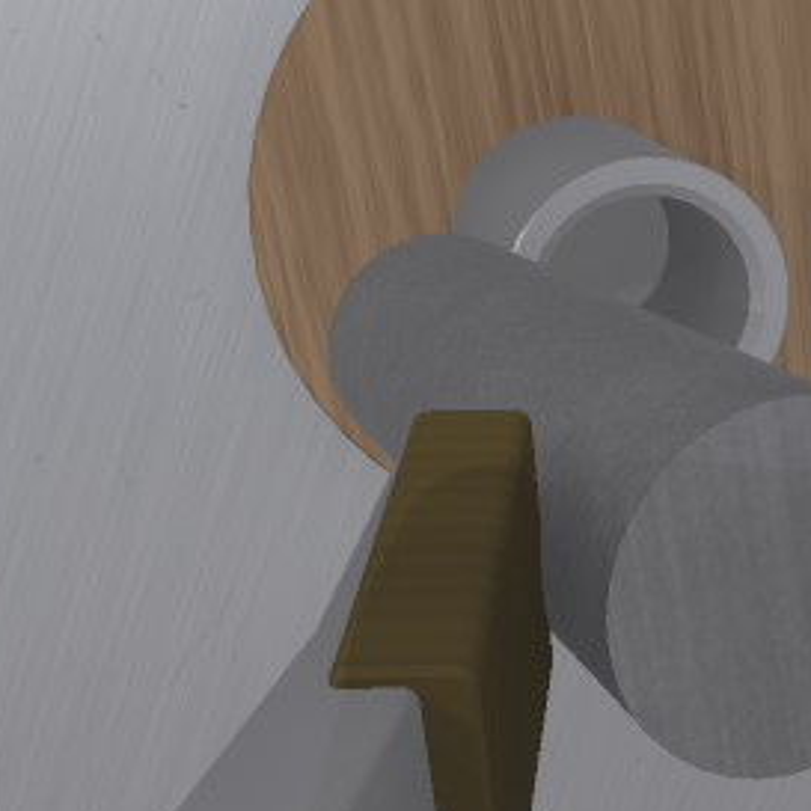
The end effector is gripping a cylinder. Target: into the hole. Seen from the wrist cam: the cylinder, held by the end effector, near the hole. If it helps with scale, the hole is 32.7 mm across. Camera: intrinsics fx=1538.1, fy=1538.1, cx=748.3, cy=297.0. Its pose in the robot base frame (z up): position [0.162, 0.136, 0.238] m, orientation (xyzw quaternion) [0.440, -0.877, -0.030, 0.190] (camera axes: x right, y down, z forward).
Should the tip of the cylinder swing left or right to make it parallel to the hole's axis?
Right

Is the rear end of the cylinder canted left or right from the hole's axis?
Right

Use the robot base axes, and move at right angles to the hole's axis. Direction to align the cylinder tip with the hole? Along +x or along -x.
-x

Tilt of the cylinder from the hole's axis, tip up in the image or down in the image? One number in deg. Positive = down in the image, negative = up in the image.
3

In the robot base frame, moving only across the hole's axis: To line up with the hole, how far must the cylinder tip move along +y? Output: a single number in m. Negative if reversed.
-0.0263

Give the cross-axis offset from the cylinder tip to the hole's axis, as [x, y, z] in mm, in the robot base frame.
[-17.8, -26.3, 0.0]

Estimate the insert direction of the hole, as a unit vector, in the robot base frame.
[0.00, 0.00, -1.00]
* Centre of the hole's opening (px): (649, 306)
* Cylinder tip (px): (442, 344)
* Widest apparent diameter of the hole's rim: 220 px
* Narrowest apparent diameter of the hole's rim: 206 px
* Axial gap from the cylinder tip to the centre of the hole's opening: 0.0118 m
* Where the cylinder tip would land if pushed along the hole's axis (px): (432, 324)
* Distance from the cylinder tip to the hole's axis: 0.0318 m
